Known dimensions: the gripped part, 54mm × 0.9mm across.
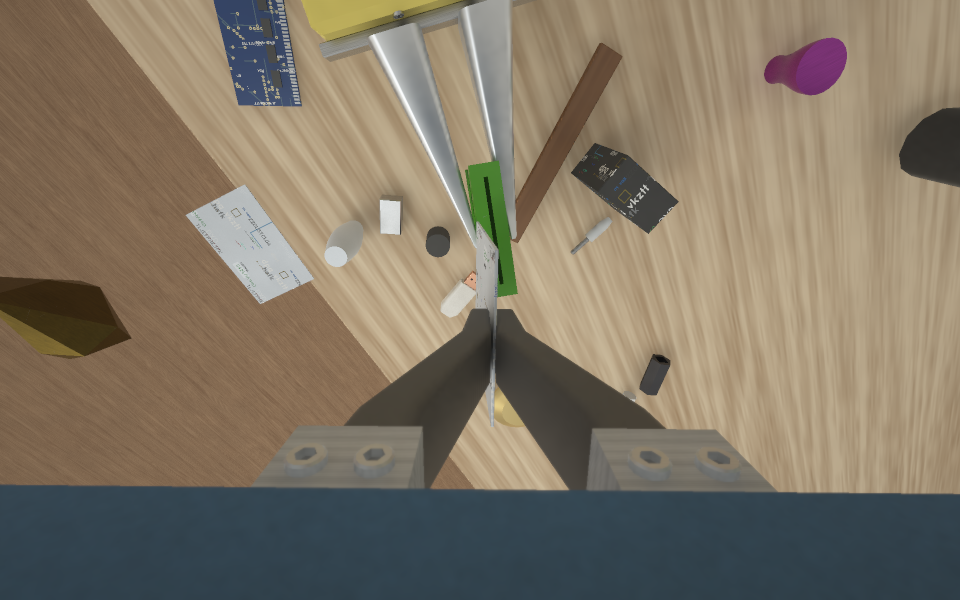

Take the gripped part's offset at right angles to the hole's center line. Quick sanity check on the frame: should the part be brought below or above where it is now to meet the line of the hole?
Above
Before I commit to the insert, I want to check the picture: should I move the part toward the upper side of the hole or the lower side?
Move it toward the upper side in the picture.
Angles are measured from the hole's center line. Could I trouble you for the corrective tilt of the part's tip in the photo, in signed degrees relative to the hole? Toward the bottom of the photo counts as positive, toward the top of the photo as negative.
+3.2°
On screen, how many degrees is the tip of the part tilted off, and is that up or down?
3.2°, up
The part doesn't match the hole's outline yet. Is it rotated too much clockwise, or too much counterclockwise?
It's rotated too much clockwise.
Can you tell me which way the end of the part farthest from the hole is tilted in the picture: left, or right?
Right
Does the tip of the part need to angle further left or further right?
Further right
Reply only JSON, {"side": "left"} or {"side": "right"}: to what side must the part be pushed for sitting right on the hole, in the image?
{"side": "right"}
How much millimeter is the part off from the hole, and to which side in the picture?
9 mm to the left
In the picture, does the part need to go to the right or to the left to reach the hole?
It needs to go to the right.
